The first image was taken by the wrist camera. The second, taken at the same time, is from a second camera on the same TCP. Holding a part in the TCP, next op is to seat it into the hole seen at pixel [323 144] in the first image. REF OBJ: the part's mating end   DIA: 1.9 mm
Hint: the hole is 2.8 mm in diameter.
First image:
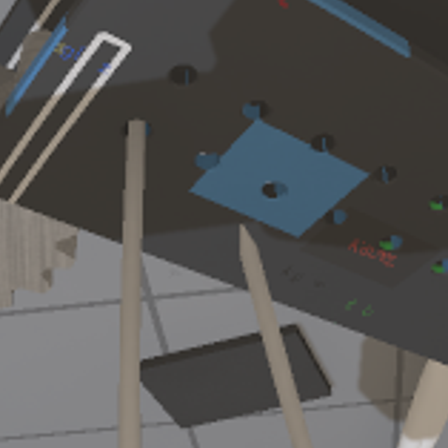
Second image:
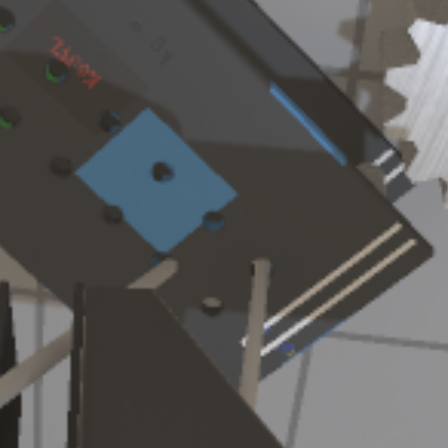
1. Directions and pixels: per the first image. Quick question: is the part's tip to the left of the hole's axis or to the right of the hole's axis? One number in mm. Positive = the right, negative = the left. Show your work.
Tip at (241, 224), hole at (323, 144)
Gap along the axis ≈ 9.7 mm
Pushed straight in, it lands at (238, 155)
Its miss has a component of 85.7 px to the left
Scale that way ≈ 9.26 px/mm
Offset = 85.7 / 9.26 = 9.3 mm
Final answer: -9.3
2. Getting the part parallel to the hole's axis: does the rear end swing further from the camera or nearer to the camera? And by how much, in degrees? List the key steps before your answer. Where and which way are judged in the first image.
If it were straight, the part would be seen about 50° from end-on
It's seen about 68° from end-on
Its rear end leans 68 - 50 = 18° further from the camera, so its tip points nearer to the camera
Final answer: nearer, 18 degrees
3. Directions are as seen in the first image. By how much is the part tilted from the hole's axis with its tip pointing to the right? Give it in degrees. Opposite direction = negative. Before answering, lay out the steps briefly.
Tip at (241, 224)
20 mm back along its center line: (292, 412)
If it were straight, that would be at (252, 396)
The difference has a component of 37.0 px to the right
At about 10.64 px/mm, that's 37.0 / 10.64 = 3.5 mm
Its rear end leans asin(3.5 / 20) = 10° that way, so its tip points to the left
Final answer: -10
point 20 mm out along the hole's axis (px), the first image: (341, 295)
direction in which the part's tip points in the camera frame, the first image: [-0.29, -0.93, 0.22]
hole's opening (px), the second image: (112, 216)
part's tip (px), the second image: (175, 262)
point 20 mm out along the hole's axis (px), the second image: (80, 301)
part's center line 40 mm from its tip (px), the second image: (47, 357)
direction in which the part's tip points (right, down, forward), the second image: [0.31, -0.07, 0.95]
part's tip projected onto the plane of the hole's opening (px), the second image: (185, 222)
